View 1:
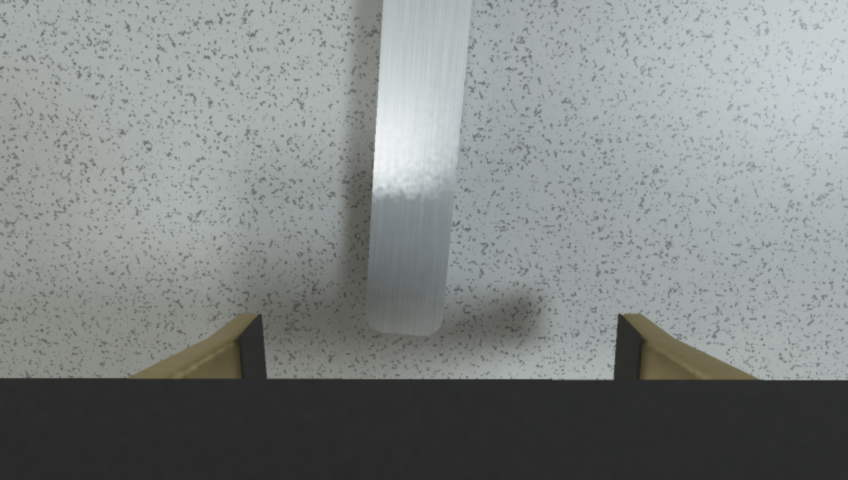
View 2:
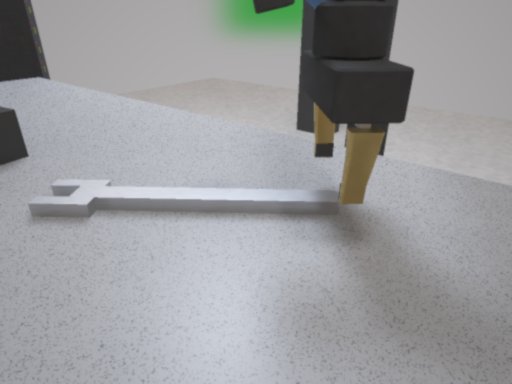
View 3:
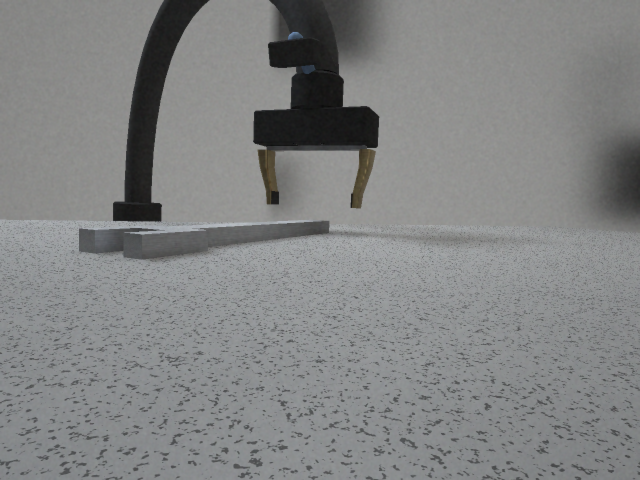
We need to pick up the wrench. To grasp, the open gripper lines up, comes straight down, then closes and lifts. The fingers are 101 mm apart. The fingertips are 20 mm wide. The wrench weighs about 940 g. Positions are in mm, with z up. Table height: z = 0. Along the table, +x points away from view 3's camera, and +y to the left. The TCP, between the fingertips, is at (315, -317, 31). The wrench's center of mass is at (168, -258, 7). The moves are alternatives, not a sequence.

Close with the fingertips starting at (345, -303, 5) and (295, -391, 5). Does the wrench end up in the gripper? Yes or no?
No

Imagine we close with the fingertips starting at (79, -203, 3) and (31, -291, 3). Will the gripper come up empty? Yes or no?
Yes

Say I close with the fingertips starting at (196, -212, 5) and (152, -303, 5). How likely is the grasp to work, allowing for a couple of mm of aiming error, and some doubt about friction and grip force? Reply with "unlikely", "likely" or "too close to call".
likely

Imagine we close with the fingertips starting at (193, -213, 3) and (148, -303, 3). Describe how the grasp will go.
It's held firmly, and lifts cleanly.

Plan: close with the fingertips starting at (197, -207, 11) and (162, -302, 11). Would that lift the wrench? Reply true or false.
true

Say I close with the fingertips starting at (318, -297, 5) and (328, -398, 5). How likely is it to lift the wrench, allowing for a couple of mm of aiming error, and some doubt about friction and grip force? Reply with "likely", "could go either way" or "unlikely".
unlikely

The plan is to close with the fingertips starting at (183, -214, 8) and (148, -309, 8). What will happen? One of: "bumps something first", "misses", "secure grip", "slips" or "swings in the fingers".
secure grip

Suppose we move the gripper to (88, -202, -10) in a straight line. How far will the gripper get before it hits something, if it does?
About 195 mm

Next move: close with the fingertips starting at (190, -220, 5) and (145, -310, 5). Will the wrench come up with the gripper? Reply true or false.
true

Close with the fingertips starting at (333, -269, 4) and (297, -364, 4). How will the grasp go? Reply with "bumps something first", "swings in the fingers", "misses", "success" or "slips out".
swings in the fingers

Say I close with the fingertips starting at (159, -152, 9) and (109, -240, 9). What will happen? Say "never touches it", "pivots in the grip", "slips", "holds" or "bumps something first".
bumps something first

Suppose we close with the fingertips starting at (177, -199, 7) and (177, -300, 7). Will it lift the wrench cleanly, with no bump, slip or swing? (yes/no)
no

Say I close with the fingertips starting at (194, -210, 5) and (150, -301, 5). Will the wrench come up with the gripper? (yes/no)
yes
